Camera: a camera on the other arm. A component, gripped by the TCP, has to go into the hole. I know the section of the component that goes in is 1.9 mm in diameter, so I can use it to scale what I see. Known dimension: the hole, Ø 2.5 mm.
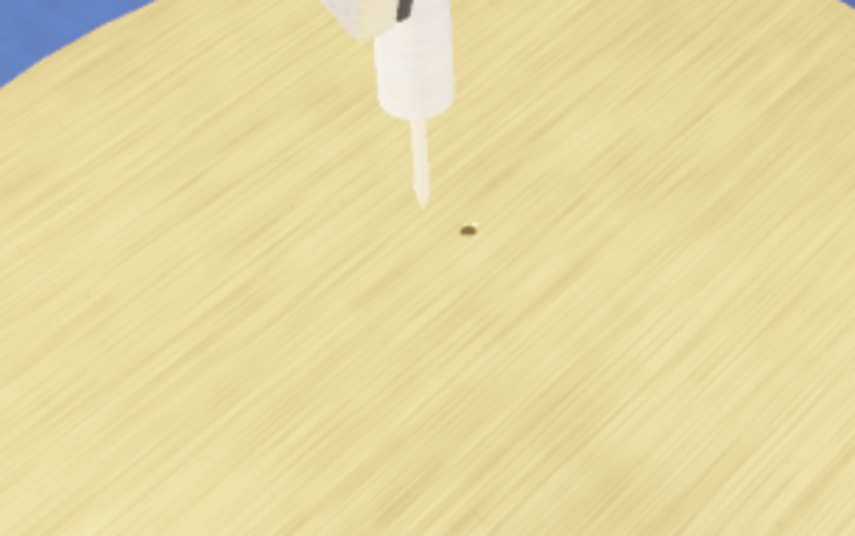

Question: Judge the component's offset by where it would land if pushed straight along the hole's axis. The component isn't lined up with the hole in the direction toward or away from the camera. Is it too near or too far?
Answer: Too near
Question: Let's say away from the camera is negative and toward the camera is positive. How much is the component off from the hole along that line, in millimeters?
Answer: +2 mm
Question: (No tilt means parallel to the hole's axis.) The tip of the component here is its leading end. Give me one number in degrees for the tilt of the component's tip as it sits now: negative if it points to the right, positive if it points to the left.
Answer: +3.1°
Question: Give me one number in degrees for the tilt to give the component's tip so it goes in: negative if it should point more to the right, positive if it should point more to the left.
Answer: -3.1°
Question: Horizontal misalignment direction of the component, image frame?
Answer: left
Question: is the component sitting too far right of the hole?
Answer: no
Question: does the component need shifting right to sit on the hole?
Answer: yes
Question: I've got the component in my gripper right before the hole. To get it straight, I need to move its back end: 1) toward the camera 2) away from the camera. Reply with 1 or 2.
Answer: 2
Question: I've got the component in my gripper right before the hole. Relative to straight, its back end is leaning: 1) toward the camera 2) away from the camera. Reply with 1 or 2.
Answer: 1
